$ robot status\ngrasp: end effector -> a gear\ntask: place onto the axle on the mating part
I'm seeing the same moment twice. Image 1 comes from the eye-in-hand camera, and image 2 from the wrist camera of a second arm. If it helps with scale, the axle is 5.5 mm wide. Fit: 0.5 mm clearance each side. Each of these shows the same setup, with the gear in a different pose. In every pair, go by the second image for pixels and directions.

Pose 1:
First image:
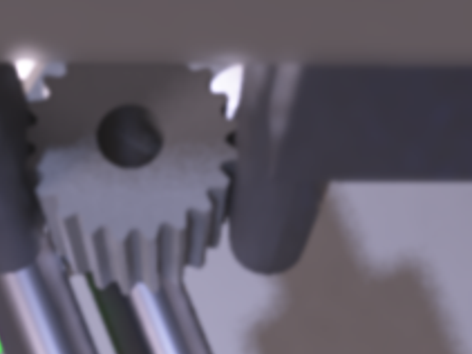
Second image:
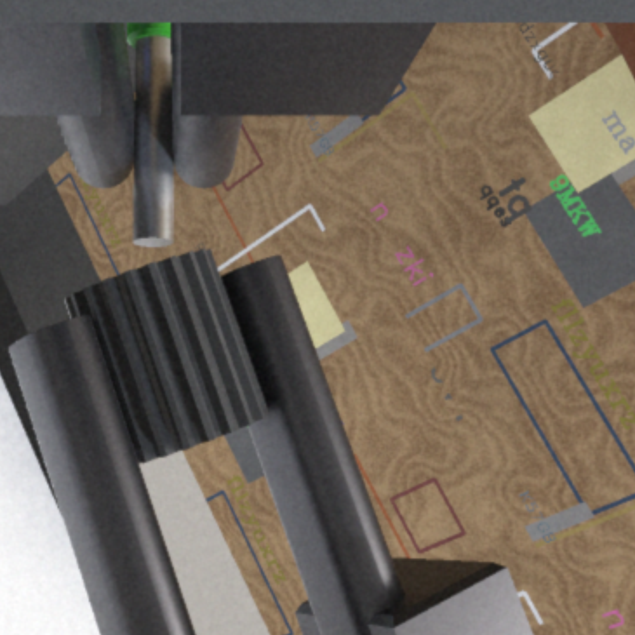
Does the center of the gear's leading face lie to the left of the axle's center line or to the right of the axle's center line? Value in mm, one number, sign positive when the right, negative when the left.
-2.0
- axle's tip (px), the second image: (153, 242)
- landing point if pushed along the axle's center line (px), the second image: (138, 240)
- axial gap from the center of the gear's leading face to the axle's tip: 4.7 mm

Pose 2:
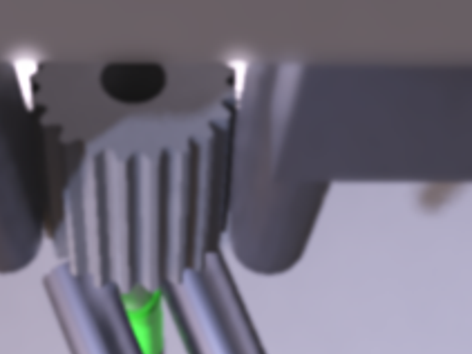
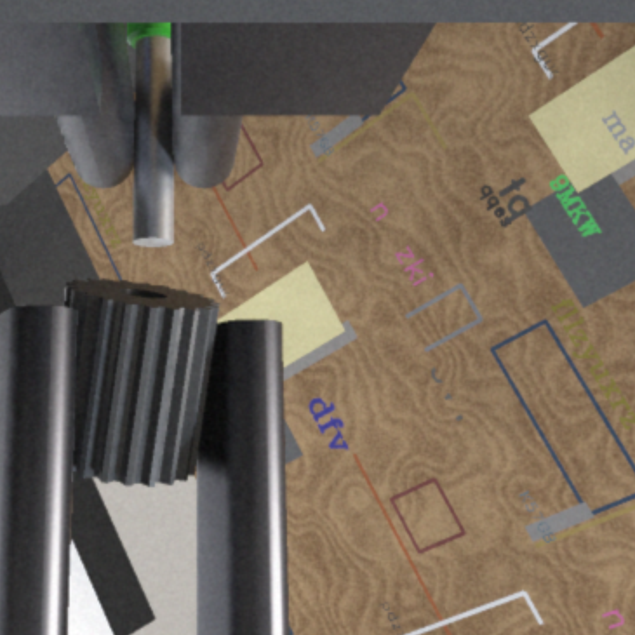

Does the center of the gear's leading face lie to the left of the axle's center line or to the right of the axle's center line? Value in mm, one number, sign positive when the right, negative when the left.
-1.3
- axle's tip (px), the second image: (153, 242)
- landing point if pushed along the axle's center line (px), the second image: (143, 242)
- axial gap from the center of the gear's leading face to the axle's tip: 6.9 mm
